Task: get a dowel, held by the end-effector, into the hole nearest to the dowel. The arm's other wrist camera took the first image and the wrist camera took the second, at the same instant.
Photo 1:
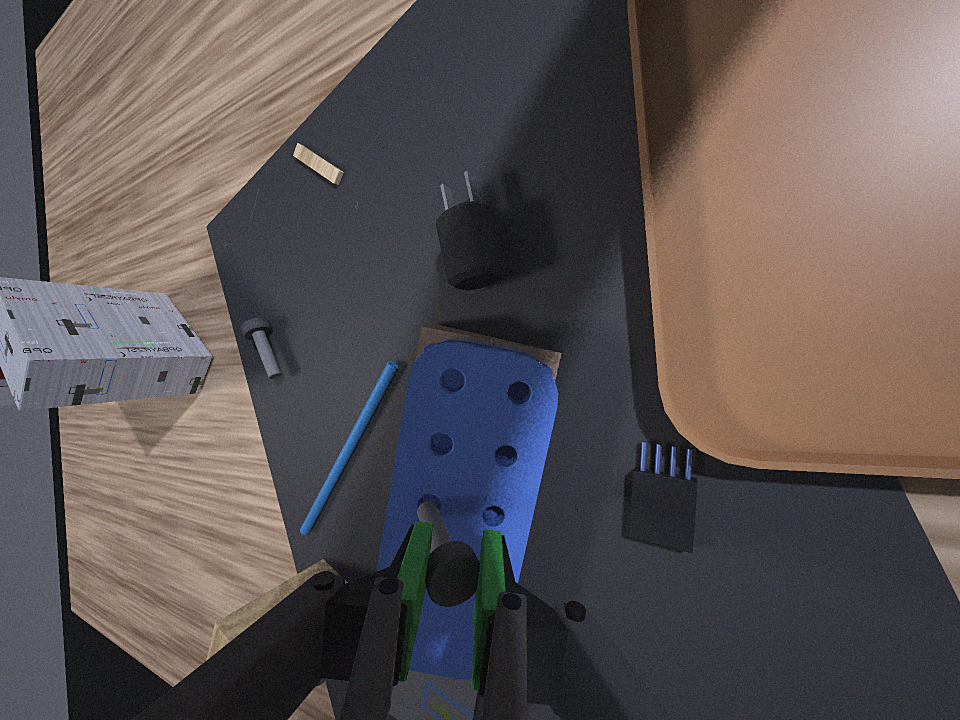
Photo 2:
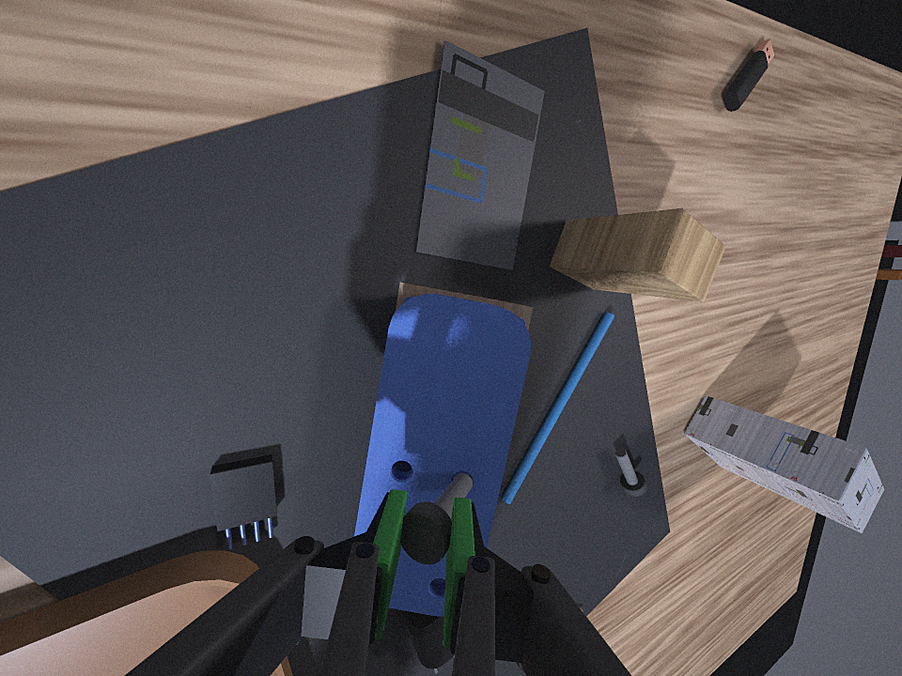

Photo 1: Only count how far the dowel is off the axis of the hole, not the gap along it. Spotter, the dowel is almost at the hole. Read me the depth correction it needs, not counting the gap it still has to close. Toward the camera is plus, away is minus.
+1.3 mm

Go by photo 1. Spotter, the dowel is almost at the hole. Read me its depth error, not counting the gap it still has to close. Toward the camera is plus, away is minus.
-1.3 mm

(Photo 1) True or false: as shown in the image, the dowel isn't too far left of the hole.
False

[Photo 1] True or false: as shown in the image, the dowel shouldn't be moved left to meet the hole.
True

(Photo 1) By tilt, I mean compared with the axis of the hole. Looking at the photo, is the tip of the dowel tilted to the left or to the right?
To the left.
